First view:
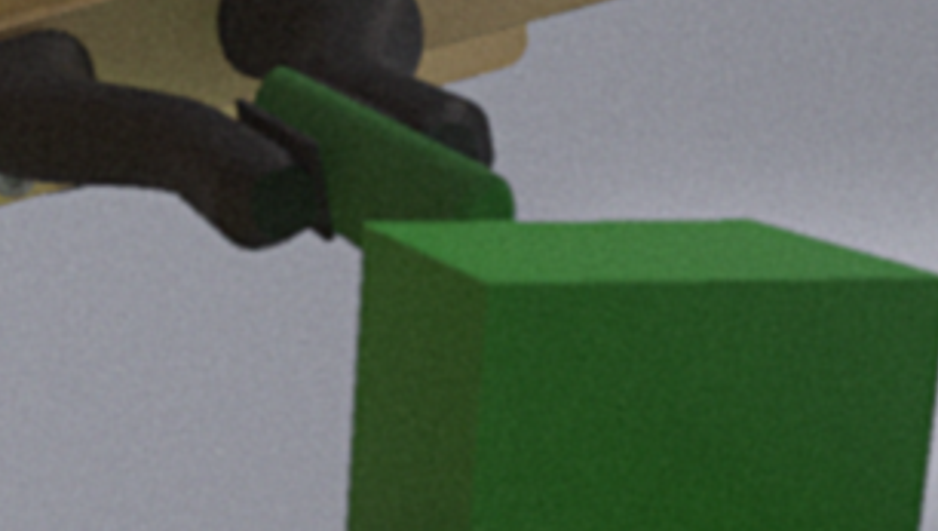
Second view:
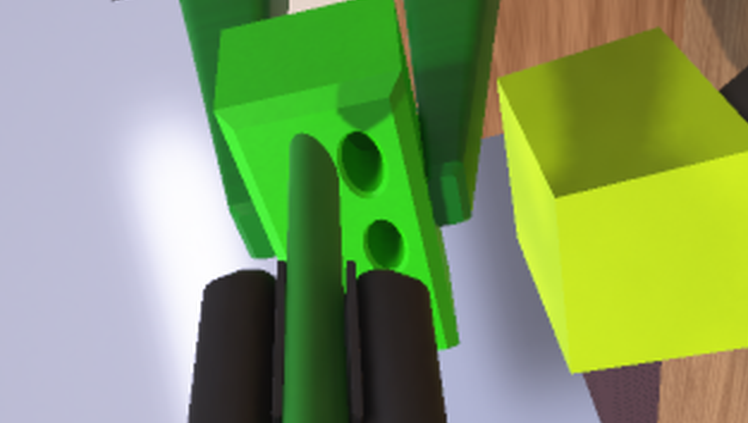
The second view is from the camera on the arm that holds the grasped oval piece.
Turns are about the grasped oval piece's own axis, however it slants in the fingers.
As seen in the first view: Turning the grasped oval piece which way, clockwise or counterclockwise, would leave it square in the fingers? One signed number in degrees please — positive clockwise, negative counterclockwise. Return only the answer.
-22
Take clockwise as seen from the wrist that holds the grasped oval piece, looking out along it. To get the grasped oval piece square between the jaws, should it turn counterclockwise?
no
